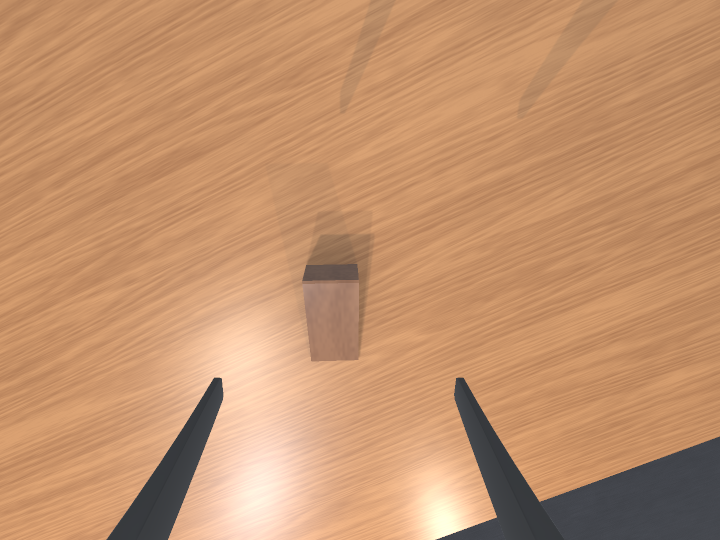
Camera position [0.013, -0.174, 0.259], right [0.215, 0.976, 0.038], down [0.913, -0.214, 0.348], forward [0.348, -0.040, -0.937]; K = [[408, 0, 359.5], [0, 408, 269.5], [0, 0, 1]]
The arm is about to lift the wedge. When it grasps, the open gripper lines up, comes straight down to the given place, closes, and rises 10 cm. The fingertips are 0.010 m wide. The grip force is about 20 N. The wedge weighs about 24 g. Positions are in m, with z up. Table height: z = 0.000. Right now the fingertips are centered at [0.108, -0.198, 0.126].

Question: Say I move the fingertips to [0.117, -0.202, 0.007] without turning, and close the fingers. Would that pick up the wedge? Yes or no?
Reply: Yes

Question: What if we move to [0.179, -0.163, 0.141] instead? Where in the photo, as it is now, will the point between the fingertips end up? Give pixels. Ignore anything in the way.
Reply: [461, 530]

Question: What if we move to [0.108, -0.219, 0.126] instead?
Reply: [286, 397]

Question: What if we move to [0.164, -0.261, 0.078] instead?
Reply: [253, 438]

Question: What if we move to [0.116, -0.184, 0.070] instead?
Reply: [370, 326]

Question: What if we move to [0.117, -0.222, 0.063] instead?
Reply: [302, 336]

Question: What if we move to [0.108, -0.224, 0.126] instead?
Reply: [273, 400]

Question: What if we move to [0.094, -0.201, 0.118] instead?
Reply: [325, 347]

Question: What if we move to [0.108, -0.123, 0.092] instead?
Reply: [500, 307]
